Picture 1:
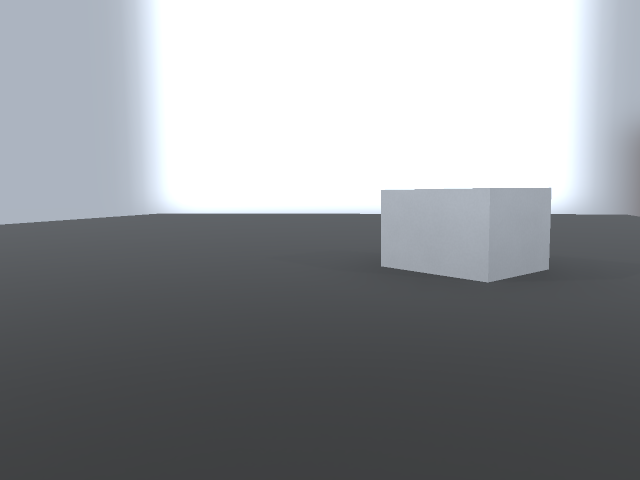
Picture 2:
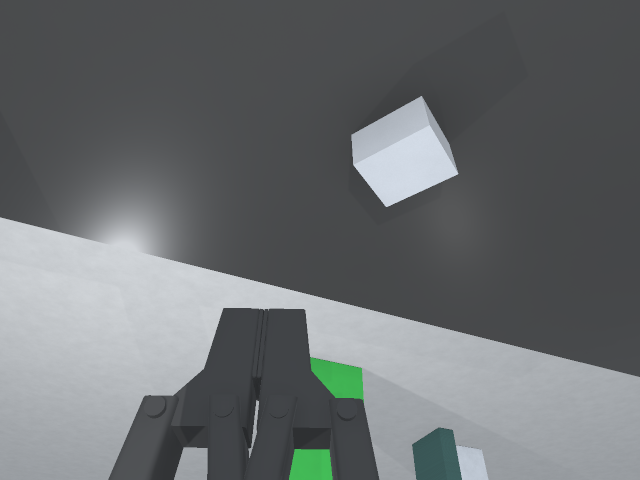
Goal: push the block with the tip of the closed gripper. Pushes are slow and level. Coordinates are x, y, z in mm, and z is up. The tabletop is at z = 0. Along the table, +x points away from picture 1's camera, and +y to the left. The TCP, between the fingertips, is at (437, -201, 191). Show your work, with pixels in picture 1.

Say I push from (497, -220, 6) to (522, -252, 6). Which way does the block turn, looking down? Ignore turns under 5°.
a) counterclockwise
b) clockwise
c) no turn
Center of mass: (462, 228)
Path: (350, 257) to (419, 249)
Looking along the push, its line passes 19 mm left of the center of mass.
Pushing on the left turns it clockwise.
Answer: b
